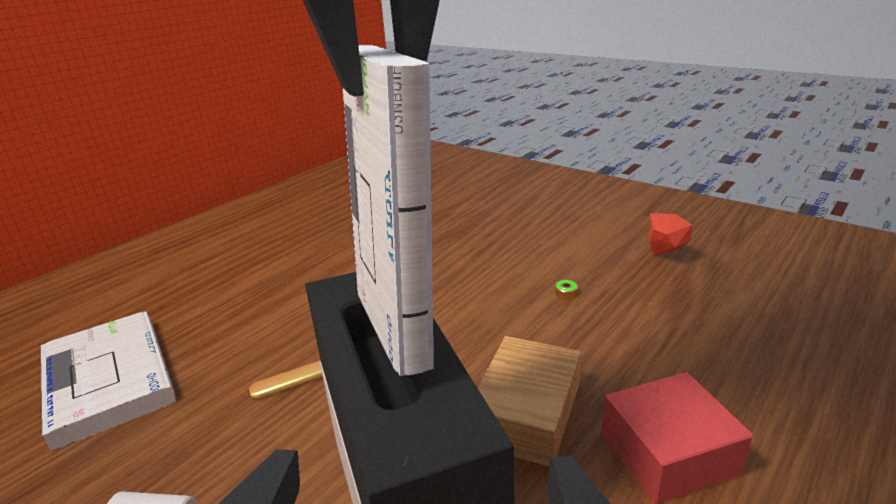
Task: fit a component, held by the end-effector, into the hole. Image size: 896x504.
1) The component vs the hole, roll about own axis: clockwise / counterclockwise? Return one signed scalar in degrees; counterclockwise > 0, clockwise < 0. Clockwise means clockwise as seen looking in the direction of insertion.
0
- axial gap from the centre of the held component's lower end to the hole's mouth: 7 mm
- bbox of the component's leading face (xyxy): [358, 286, 430, 374]
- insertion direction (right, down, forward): [0.06, 0.88, 0.48]
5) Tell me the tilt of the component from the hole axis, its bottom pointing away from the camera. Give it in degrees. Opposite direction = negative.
-4
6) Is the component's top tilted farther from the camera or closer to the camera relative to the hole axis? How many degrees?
4° farther
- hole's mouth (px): (377, 345)
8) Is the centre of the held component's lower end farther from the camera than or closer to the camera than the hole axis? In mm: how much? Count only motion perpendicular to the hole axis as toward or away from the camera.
4 mm farther
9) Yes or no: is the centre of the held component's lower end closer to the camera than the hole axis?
no
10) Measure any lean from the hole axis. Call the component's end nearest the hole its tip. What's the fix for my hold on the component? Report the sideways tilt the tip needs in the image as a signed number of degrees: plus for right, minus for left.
4°
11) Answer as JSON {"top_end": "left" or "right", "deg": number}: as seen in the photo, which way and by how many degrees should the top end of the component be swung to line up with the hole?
{"top_end": "left", "deg": 4}
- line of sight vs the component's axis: 59°
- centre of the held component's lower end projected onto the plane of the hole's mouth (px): (393, 338)
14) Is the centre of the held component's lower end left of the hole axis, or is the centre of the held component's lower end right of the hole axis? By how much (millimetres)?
7 mm right
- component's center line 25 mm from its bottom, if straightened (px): (385, 276)
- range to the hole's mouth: 26.0 cm
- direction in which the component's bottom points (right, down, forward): [0.00, 0.91, 0.41]
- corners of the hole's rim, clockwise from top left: (339, 305), (375, 296), (425, 397), (379, 411)
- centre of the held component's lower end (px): (391, 325)
